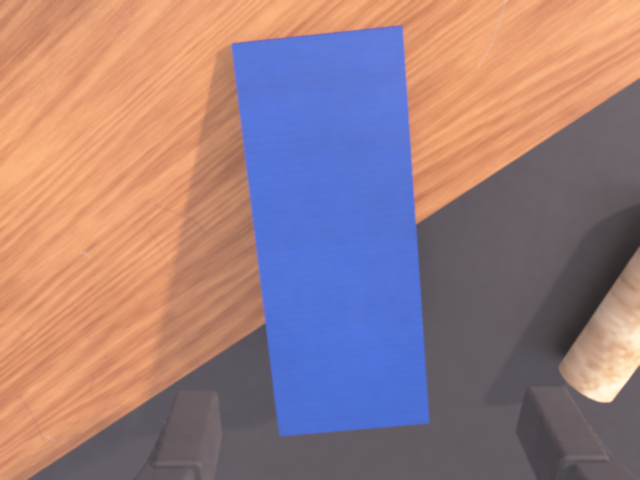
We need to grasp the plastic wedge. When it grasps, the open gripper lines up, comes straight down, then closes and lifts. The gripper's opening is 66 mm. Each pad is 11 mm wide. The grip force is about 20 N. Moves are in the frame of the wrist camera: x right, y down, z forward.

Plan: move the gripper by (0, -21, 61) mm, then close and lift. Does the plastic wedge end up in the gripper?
Yes
